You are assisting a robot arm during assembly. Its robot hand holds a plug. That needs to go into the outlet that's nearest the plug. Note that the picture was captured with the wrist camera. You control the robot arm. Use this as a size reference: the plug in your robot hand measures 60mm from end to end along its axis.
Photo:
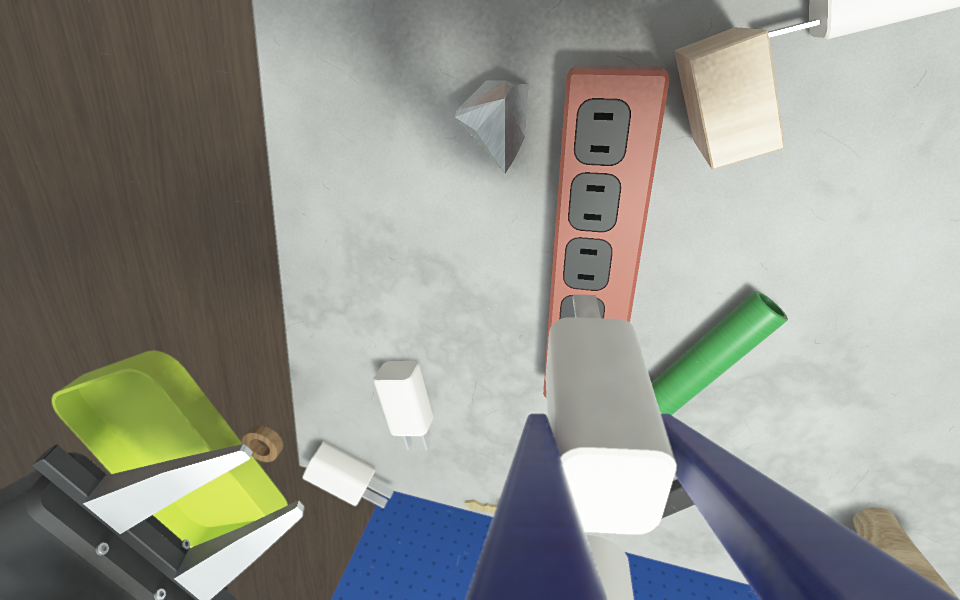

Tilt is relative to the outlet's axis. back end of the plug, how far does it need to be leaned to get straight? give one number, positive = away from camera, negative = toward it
-5°

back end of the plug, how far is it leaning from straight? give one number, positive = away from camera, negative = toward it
+5°

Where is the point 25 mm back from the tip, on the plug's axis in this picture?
[591, 372]

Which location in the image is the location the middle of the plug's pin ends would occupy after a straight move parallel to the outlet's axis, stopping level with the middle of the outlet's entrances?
[592, 213]

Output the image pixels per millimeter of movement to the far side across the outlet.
2.3

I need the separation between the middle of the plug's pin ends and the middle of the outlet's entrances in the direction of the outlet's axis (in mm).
88.8 mm

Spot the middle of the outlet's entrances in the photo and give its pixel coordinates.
[593, 203]

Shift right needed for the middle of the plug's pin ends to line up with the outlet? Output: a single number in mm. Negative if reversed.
+0.2

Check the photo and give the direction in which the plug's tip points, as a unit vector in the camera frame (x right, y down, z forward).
[0.07, -0.55, 0.83]

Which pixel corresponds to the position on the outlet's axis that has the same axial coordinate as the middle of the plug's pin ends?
[584, 300]

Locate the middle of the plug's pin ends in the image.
[581, 314]

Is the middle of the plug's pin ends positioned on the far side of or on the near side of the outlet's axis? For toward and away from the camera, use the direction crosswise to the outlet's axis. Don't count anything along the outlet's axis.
far side

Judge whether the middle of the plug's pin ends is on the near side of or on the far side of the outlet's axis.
far side

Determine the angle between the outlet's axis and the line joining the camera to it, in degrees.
18°

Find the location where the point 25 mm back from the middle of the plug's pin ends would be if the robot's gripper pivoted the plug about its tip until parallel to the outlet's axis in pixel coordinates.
[576, 365]
